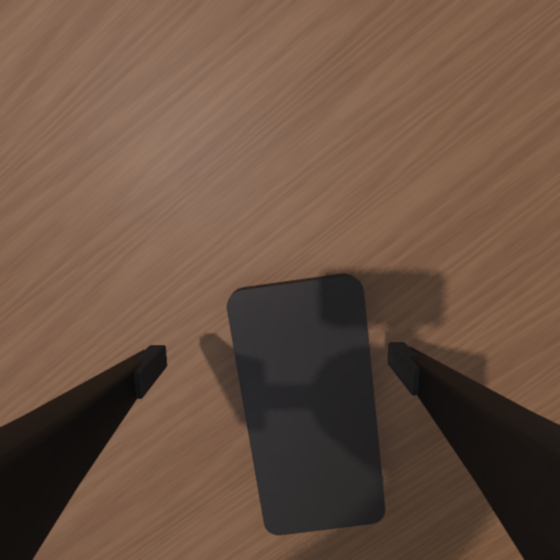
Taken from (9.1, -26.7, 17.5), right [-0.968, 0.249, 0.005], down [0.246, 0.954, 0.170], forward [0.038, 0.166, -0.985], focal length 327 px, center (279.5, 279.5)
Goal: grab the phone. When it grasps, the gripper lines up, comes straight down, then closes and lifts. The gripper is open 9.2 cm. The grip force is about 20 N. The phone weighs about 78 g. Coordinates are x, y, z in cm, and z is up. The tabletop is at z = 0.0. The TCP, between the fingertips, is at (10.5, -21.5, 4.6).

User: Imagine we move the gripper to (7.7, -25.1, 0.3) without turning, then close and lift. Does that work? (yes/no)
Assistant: no
